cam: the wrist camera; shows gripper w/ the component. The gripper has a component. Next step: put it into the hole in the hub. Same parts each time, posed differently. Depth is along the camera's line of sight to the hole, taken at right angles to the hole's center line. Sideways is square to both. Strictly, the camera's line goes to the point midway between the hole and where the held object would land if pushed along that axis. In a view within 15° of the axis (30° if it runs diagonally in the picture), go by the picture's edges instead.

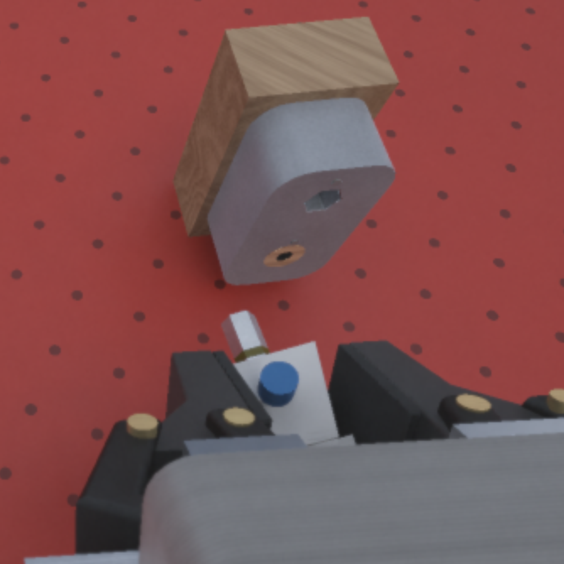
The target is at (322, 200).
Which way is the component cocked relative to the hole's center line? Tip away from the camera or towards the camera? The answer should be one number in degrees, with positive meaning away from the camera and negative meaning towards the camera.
1

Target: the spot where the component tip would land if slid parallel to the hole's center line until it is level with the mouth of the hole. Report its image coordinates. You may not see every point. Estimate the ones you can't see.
(209, 223)

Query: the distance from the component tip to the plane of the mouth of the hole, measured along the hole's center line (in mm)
24.5

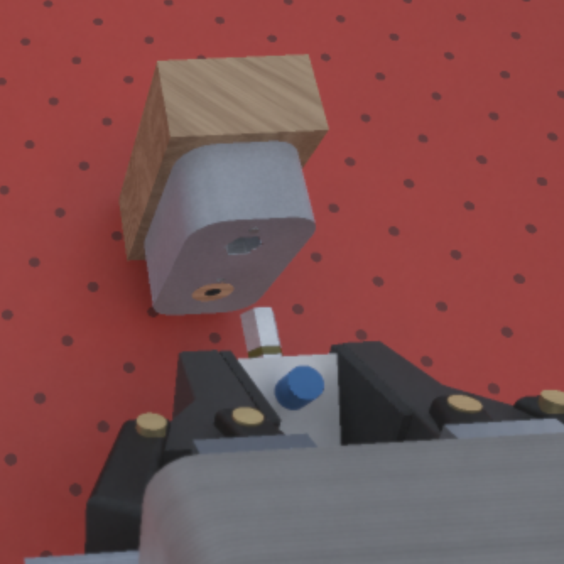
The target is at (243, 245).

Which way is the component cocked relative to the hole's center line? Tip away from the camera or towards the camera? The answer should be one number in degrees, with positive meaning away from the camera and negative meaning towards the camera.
0

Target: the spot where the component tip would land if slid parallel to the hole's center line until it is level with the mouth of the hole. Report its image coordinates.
(243, 245)

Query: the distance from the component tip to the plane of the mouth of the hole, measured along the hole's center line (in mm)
16.1

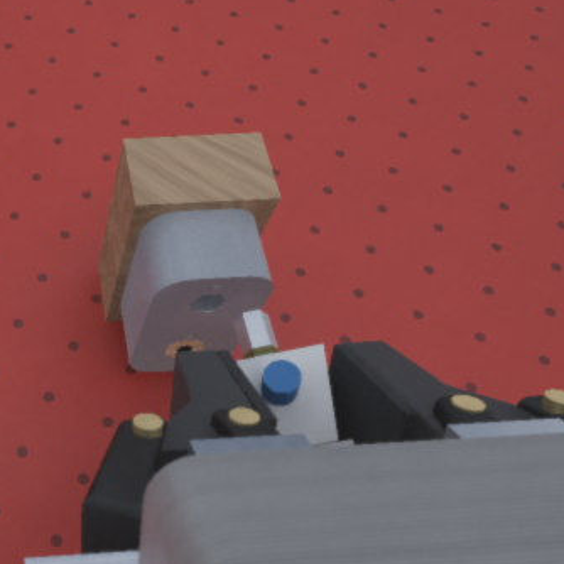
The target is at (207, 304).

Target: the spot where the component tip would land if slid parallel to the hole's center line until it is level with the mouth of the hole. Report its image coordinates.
(240, 277)

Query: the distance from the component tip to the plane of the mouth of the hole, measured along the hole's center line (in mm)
10.2

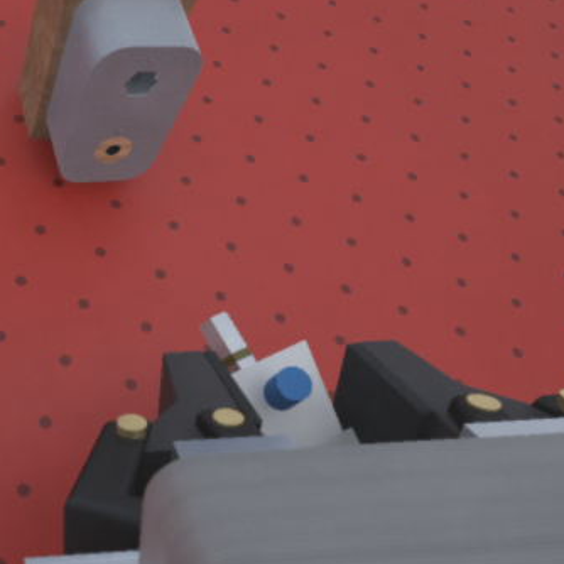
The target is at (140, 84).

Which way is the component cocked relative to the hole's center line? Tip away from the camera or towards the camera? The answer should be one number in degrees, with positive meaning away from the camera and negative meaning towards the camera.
-9

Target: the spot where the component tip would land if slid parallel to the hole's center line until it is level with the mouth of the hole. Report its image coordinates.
(137, 92)

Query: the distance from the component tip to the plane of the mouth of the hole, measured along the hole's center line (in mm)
62.5

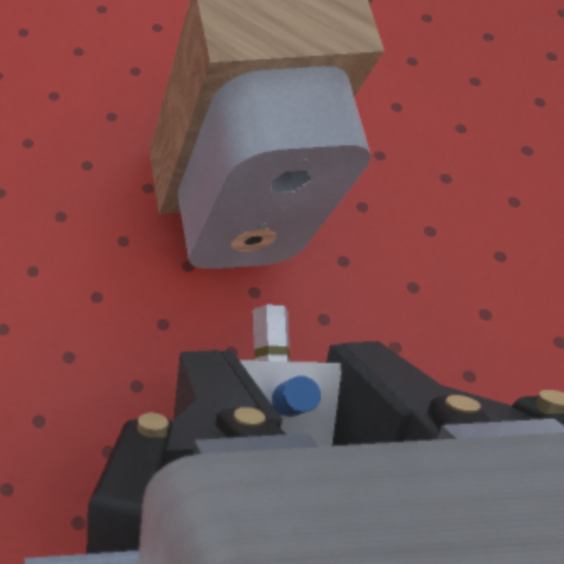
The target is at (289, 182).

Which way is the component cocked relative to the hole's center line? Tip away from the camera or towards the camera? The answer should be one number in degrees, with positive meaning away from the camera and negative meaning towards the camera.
-5

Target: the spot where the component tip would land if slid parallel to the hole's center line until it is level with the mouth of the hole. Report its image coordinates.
(250, 215)

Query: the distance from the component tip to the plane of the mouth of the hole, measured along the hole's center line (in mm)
22.5

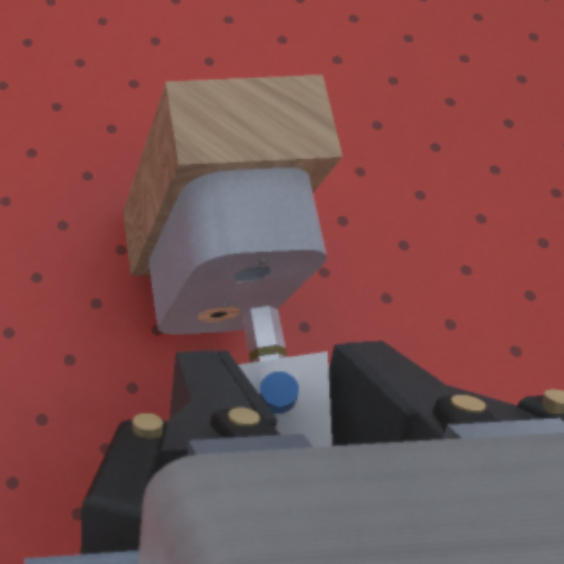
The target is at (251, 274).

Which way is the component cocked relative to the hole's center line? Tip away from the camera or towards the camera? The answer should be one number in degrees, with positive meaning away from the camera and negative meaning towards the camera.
0

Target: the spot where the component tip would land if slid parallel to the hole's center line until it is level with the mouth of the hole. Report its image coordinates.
(252, 274)

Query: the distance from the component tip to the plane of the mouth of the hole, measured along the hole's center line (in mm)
8.5

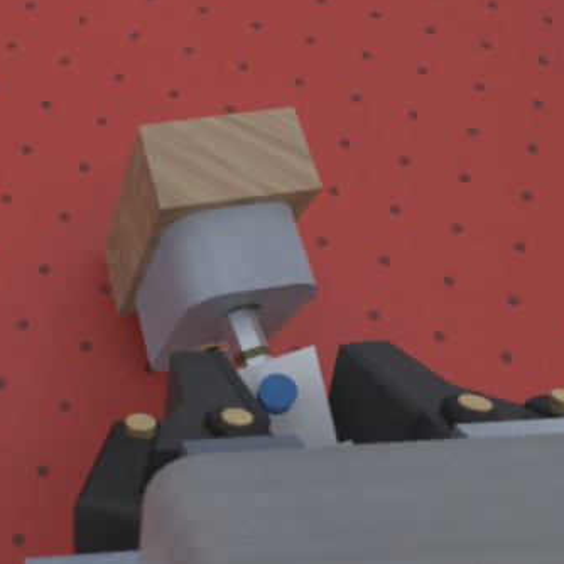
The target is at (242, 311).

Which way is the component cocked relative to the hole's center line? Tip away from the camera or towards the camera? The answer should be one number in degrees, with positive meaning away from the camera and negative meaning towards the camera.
-3

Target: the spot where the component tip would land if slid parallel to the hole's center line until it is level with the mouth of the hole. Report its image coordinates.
(235, 311)

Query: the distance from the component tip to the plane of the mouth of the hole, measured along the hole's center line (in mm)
0.8

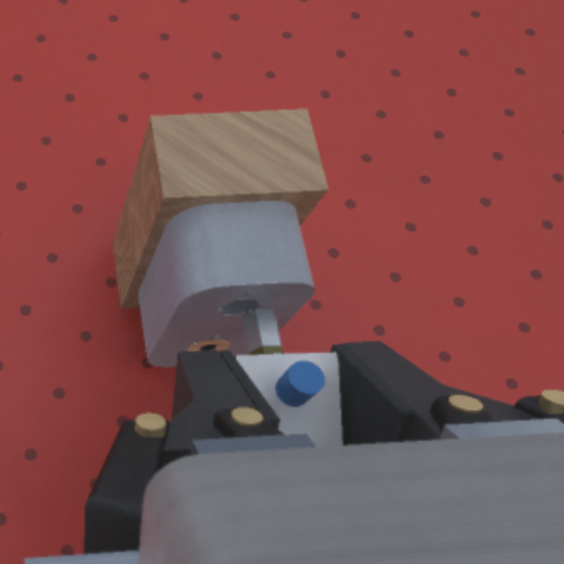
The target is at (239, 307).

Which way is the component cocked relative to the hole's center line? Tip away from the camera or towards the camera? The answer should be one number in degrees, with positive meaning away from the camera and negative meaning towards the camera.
4

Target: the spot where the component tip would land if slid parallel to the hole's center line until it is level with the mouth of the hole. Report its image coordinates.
(257, 309)

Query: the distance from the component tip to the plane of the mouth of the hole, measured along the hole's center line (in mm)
1.5
